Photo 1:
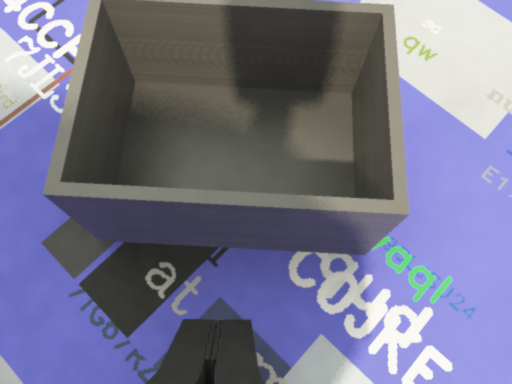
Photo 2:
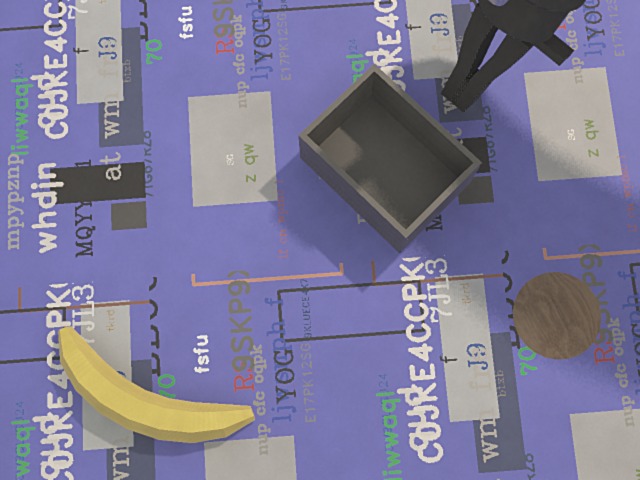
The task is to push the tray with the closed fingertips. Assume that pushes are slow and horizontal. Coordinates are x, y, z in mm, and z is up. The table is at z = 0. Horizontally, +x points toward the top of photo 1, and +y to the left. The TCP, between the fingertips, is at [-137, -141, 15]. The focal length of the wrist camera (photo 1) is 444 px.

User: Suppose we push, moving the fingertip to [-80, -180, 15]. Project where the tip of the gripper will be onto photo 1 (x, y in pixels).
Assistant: [329, 182]

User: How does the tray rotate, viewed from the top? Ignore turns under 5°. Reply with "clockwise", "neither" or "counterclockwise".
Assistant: counterclockwise

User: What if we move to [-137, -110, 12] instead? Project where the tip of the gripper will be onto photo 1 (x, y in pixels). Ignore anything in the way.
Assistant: [119, 349]

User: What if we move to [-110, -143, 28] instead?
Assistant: [222, 255]
